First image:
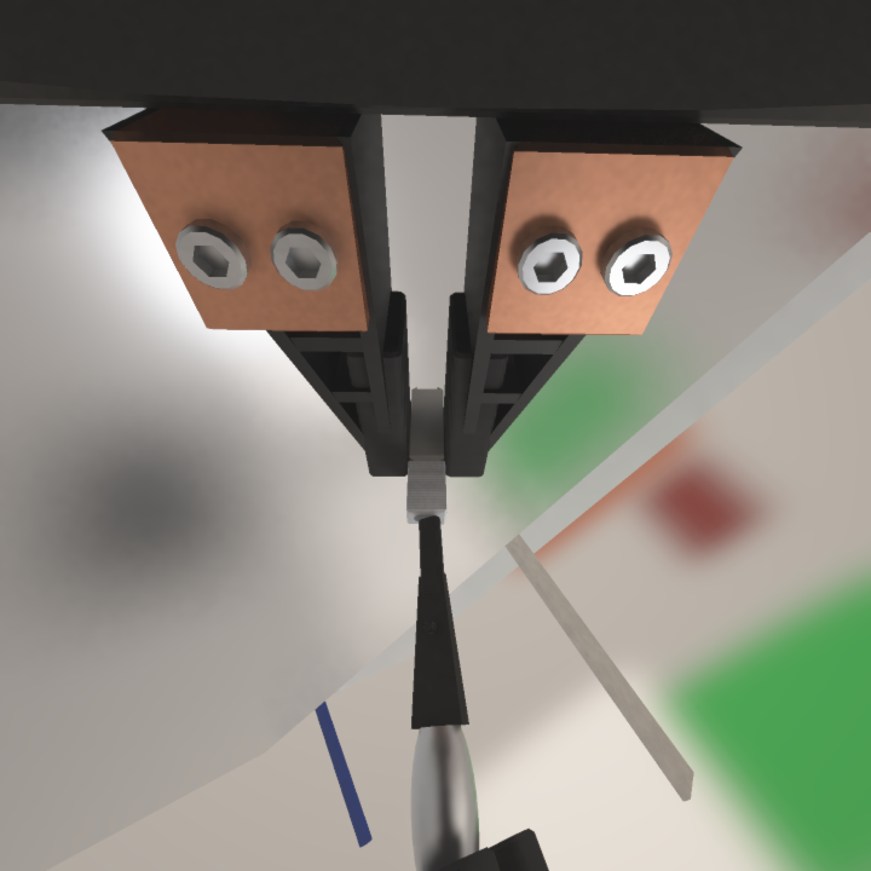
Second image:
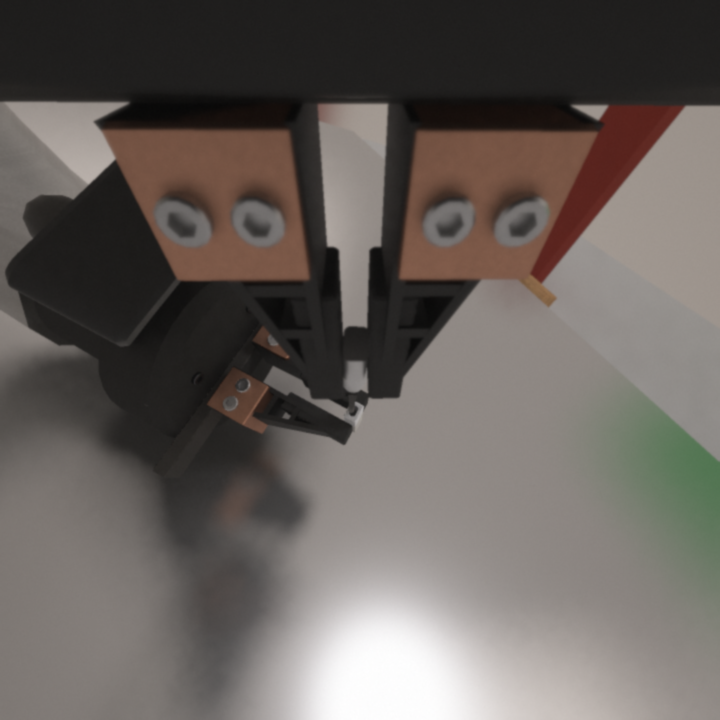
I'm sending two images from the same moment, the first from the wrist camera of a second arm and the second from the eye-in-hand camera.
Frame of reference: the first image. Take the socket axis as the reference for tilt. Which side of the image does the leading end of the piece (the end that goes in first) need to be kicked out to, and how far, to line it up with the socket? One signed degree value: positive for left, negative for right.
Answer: -2.7°
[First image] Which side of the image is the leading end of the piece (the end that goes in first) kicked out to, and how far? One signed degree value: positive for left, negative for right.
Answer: 2.7°
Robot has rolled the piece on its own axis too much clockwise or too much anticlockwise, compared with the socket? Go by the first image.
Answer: anticlockwise
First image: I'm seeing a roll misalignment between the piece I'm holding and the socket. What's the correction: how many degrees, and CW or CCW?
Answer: 26.8° CW
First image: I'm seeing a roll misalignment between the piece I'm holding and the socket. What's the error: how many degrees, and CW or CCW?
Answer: 26.8° CCW
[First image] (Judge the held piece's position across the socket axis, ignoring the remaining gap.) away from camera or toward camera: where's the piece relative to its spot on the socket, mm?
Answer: toward camera, 1 mm
